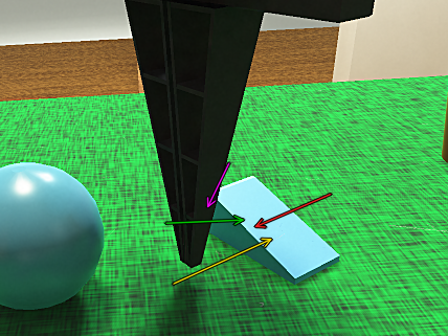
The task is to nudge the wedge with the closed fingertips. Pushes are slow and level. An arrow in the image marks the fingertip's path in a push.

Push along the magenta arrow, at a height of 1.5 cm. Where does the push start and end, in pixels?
From (229, 163) to (207, 206)

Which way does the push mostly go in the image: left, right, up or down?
down

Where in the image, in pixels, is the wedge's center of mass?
(260, 225)

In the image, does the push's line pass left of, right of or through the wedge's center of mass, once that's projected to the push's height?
Left of it

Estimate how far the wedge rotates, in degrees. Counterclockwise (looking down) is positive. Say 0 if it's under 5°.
18
